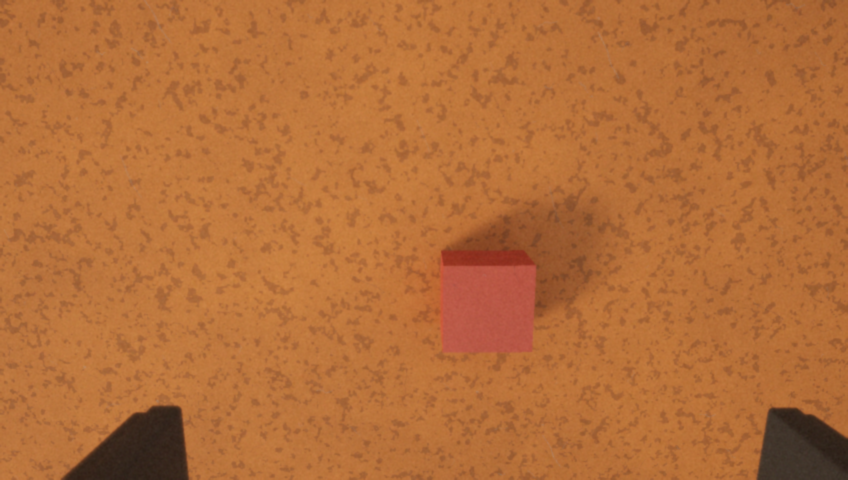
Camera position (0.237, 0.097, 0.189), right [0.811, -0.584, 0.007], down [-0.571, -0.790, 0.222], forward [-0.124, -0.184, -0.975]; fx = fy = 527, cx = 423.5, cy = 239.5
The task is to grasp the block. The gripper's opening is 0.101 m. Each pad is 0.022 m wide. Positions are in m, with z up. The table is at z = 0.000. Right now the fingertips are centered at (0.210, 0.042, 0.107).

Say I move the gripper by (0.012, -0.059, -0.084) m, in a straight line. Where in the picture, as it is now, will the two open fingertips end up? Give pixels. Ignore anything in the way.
(430, 415) and (717, 416)

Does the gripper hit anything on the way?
No.

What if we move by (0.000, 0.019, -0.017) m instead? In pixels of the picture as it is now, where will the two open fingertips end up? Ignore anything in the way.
(162, 345) and (659, 347)

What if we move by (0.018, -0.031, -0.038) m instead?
(386, 424) and (782, 425)
